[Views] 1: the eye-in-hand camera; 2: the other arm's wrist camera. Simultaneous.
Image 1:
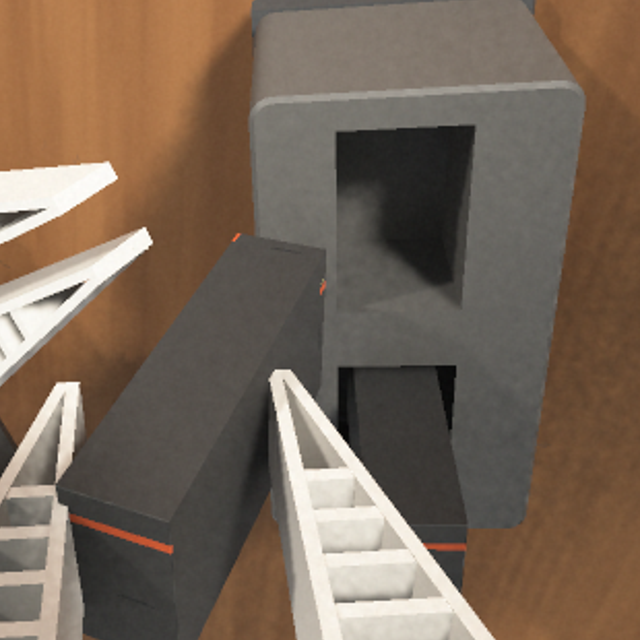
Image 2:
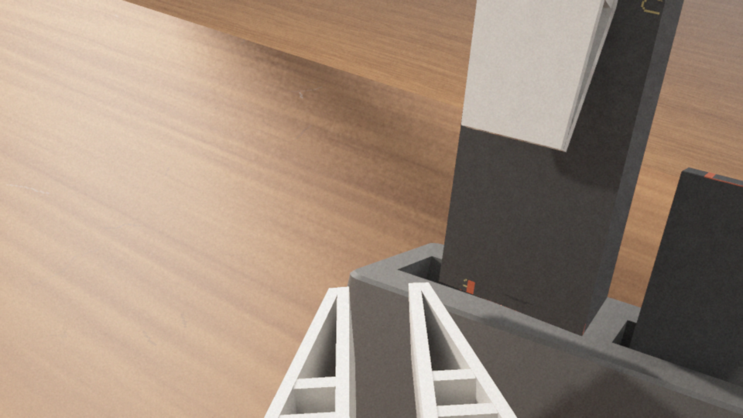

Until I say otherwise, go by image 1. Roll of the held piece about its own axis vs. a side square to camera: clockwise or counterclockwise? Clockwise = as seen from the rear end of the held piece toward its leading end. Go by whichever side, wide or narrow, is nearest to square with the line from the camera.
Counterclockwise
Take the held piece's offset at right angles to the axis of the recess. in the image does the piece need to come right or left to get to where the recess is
right
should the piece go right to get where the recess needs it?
yes
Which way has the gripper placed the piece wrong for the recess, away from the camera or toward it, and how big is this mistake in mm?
Away from the camera, 9.1 mm.
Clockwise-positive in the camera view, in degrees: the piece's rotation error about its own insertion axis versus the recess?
3°
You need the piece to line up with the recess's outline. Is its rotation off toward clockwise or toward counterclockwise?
It's off toward clockwise.
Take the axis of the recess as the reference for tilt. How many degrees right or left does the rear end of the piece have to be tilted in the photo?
19° right.
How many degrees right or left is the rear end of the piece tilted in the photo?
19° left.
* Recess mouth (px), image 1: (401, 225)
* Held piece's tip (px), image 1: (281, 311)
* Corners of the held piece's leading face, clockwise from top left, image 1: (238, 232), (327, 248), (321, 386), (241, 366)
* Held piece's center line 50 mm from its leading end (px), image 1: (128, 569)
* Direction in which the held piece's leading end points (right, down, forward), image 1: [0.42, -0.54, 0.73]
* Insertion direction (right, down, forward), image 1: [0.10, -0.55, 0.83]
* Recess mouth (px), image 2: (486, 286)
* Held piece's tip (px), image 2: (522, 289)
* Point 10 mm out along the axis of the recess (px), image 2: (499, 236)
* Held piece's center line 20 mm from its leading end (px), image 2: (544, 182)
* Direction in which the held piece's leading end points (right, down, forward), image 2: [-0.08, 0.87, 0.48]
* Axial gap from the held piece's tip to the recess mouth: 6.0 mm
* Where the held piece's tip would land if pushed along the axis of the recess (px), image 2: (513, 323)
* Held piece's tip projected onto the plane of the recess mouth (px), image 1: (281, 289)
